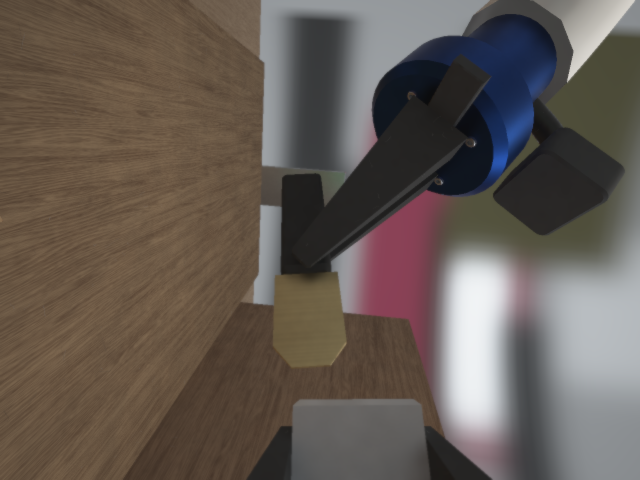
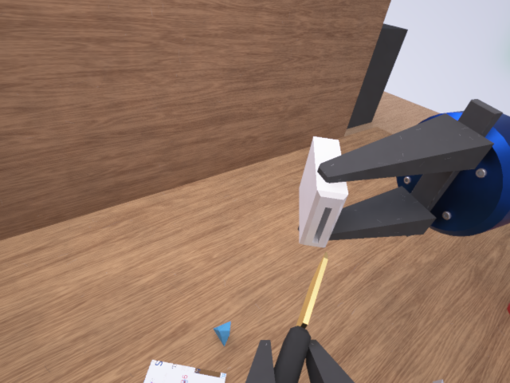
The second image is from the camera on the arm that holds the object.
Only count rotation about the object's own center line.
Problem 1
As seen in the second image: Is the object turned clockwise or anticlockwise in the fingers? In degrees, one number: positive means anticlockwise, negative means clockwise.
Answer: -8
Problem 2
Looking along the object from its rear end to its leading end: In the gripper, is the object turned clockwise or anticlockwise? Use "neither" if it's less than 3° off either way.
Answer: clockwise
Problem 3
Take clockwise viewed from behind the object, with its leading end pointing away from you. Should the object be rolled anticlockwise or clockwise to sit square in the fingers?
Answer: anticlockwise
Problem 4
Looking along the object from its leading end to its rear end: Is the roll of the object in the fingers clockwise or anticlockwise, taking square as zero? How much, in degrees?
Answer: 8° anticlockwise
